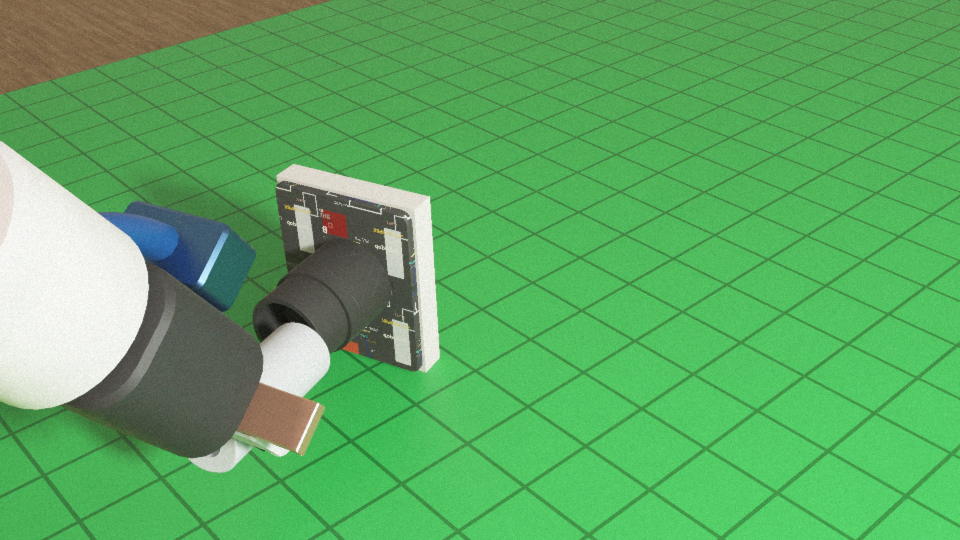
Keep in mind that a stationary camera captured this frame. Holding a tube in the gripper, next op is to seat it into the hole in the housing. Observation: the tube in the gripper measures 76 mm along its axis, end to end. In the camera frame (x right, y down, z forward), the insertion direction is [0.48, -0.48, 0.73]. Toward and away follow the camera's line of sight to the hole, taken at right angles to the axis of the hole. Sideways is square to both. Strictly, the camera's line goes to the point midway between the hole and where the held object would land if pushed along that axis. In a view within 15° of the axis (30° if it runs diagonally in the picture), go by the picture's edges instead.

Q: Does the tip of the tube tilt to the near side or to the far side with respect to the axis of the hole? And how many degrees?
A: Far side, 9°
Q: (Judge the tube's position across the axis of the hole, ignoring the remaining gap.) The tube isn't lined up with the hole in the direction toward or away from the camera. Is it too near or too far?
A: Too near
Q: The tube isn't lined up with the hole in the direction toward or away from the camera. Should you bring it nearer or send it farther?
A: Farther
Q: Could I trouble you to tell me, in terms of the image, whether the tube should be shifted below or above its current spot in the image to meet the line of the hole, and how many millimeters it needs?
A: Above, 10 mm
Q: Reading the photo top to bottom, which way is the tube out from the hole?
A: Toward the bottom
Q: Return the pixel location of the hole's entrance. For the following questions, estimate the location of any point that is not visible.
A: (286, 335)
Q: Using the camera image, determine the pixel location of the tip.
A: (300, 352)
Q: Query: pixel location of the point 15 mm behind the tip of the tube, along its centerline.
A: (283, 367)
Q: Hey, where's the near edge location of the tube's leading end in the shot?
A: (319, 335)
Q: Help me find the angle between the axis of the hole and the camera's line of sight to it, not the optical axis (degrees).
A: 53°
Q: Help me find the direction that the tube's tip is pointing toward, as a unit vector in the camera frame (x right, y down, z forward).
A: [0.37, -0.41, 0.83]
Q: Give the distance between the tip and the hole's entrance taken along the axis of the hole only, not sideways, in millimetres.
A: 7 mm
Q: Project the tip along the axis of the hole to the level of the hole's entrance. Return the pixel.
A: (309, 343)
